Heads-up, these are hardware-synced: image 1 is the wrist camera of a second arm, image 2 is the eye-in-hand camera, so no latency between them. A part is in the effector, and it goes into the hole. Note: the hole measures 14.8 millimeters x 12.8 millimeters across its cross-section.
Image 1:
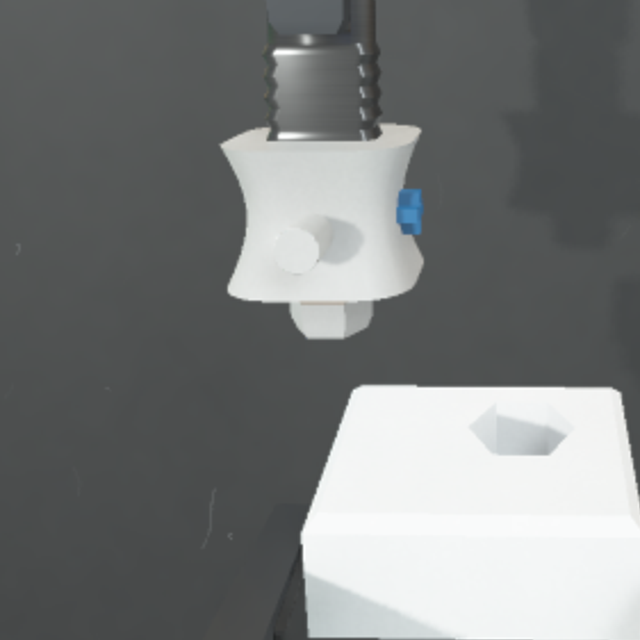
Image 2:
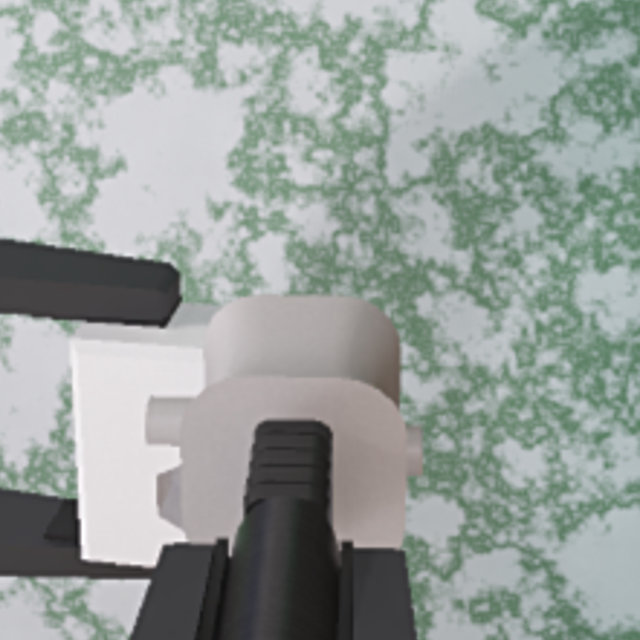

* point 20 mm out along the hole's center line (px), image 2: (161, 586)
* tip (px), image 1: (332, 327)
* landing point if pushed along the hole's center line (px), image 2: (310, 337)
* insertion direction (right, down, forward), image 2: [0.14, -0.25, 0.96]
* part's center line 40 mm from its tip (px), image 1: (323, 70)
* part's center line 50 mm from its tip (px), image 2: (282, 599)
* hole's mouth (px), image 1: (521, 427)

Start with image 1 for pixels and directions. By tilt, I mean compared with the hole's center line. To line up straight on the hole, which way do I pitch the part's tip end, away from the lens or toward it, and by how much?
Away from the lens, 6°
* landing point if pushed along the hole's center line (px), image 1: (334, 360)

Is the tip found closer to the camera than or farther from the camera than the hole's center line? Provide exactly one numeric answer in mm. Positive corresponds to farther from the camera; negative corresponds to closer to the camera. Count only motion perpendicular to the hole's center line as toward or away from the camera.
22

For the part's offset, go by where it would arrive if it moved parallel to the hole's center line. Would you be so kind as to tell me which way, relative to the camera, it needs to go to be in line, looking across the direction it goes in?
Toward the camera
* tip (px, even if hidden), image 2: (304, 356)
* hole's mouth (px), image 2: (196, 499)
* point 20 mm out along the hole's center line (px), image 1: (521, 291)
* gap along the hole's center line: 6 mm

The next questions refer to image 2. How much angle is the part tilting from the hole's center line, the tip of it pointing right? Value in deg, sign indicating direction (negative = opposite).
-6

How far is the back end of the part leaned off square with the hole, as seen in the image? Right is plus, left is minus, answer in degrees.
6°
